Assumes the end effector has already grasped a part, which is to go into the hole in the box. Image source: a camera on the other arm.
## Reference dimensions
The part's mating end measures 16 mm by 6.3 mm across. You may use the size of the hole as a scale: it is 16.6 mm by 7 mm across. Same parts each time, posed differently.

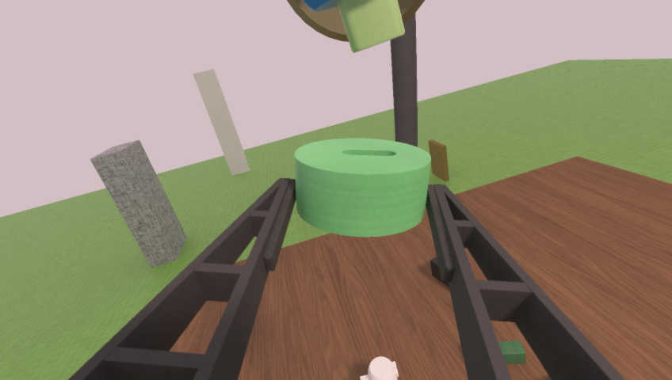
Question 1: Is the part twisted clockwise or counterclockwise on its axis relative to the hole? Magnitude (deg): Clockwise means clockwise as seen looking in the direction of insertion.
0°
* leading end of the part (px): [378, 43]
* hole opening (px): [368, 152]

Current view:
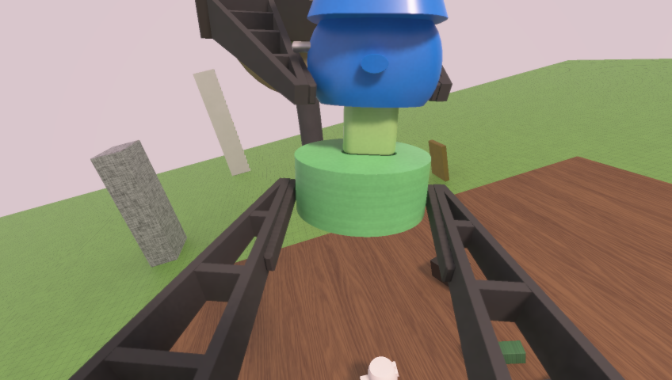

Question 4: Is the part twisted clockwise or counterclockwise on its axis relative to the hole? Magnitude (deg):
0°

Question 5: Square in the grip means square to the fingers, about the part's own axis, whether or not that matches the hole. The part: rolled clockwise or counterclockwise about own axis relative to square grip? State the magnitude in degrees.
21° clockwise
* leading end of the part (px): [368, 151]
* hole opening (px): [368, 152]

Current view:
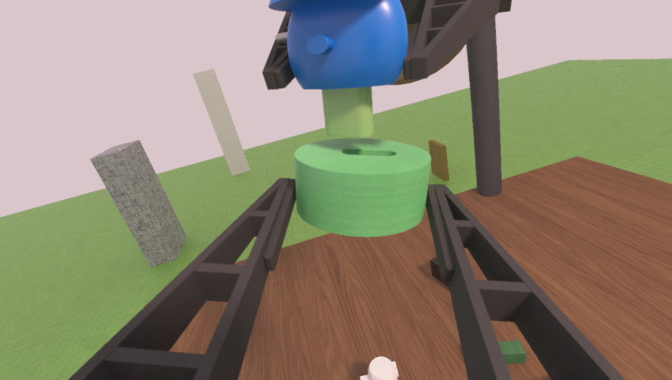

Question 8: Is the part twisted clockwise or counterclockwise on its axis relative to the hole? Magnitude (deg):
30° clockwise

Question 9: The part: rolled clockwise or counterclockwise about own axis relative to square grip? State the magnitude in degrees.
16° clockwise
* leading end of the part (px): [349, 135]
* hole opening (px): [368, 152]

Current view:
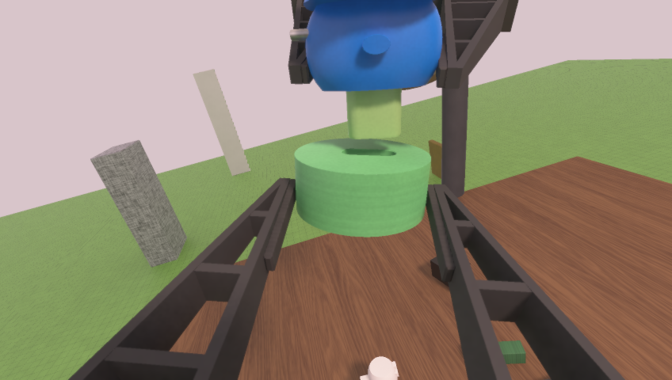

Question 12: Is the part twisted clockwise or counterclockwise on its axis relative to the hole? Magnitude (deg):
3° counterclockwise

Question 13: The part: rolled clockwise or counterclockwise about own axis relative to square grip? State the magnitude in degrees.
12° counterclockwise
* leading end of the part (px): [374, 136]
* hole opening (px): [368, 152]
